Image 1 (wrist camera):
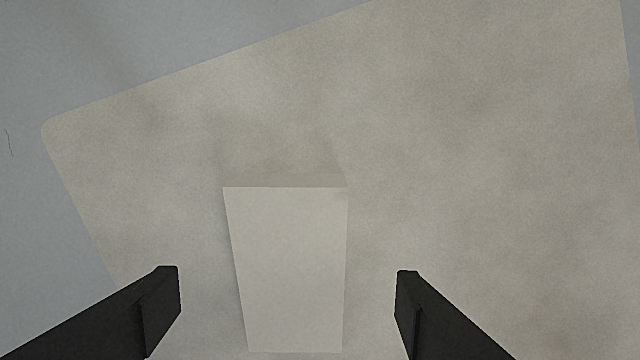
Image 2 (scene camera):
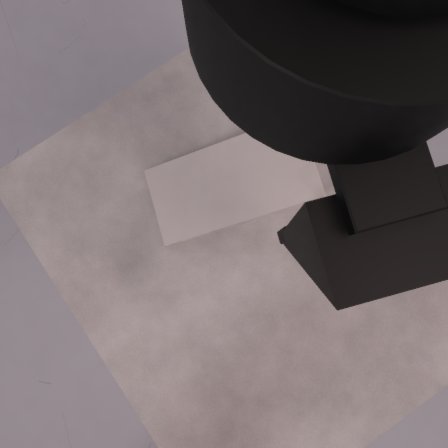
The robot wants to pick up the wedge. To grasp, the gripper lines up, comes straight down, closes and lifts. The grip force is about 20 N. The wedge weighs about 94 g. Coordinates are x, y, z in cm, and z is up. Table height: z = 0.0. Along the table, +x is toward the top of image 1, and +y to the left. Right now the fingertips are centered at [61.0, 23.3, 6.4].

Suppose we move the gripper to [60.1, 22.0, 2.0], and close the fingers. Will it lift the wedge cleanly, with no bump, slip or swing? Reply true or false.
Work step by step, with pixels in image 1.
Open fingertips: [246, 258] and [401, 261]
Their height above the table: 2.0 cm
Way in: a finger hits the wedge at [231, 245].
Answer: false
